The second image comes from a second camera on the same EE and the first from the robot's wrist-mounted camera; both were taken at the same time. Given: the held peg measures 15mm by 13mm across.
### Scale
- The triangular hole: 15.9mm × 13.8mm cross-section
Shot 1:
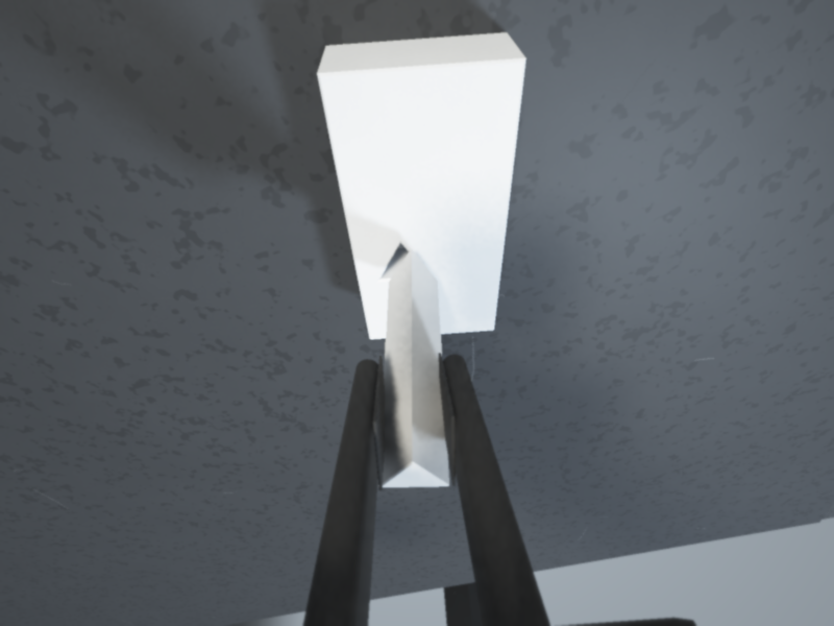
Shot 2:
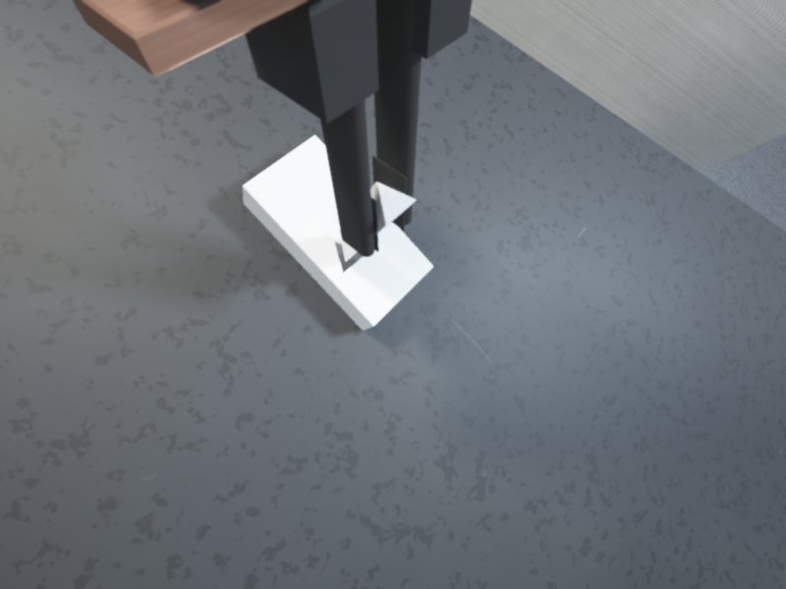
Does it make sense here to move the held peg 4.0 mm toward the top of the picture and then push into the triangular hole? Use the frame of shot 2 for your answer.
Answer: Not yet. That move goes the wrong way. Tilt the held peg's back end 4 deg toward the top of the picture, pivoting on its tip. Move the held peg 4.0 mm toward the bottom of the picture. Then push it straight in.
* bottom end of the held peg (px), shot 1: (412, 270)
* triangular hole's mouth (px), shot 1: (403, 267)
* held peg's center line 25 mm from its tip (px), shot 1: (412, 336)
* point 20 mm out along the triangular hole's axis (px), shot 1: (405, 314)
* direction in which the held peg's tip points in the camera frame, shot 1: [-0.01, -0.75, 0.66]
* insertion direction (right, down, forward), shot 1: [-0.05, -0.72, 0.69]
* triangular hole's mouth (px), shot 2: (348, 255)
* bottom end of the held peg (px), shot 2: (350, 245)
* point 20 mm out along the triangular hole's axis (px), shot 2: (358, 243)
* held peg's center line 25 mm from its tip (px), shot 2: (364, 231)
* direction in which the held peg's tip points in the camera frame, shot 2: [-0.32, 0.12, 0.94]
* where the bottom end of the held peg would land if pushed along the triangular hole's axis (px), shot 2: (348, 248)
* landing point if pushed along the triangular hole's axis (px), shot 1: (411, 260)
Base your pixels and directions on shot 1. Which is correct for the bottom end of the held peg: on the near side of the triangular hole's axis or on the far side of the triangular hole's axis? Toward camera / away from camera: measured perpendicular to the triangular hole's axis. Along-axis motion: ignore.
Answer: near side
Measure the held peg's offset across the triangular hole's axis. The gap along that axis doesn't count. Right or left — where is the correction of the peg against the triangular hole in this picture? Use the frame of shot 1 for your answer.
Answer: Left
